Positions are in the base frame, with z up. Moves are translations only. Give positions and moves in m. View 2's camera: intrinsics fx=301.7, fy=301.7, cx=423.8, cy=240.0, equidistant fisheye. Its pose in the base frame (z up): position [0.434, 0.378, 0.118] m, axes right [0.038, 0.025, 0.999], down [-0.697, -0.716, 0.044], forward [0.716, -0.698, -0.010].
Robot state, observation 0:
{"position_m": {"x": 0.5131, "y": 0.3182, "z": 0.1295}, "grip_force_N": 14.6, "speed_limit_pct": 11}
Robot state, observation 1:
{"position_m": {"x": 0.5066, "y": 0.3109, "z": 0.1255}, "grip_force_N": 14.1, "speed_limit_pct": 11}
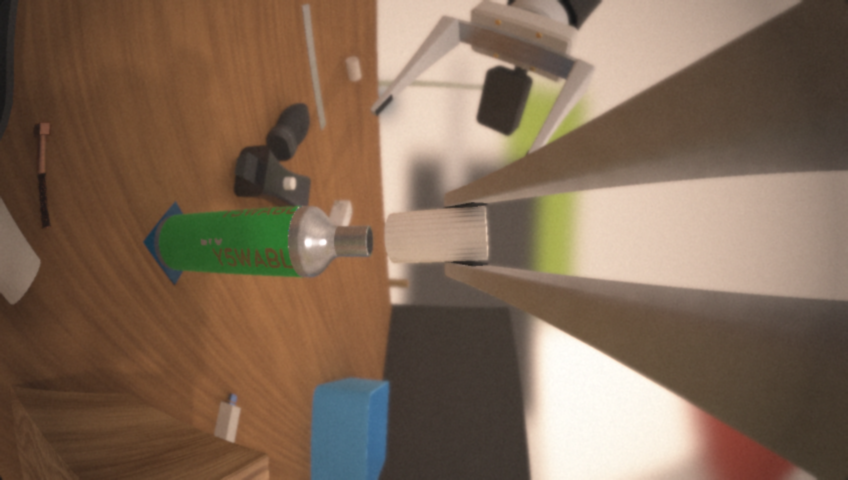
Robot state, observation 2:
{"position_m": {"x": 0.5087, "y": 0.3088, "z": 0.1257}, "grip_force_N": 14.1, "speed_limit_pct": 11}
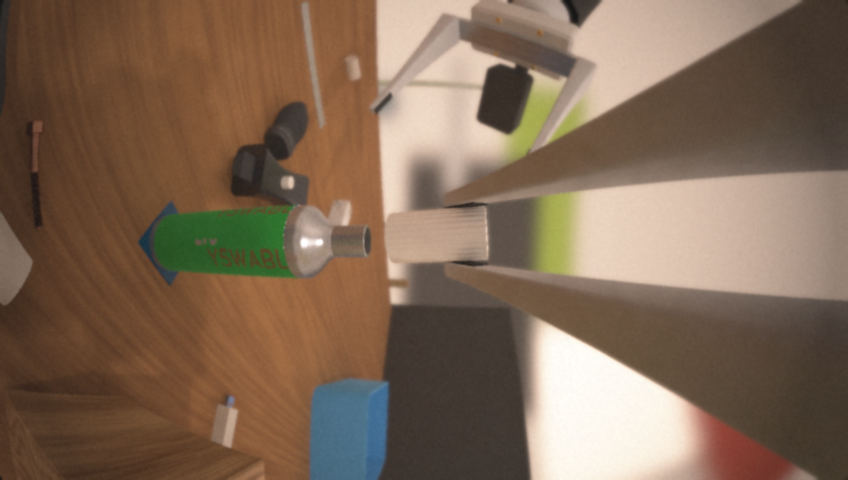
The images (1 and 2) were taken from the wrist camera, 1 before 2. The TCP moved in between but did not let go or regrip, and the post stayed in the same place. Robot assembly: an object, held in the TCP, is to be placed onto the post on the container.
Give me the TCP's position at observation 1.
{"x": 0.5066, "y": 0.3109, "z": 0.1255}

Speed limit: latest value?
11%
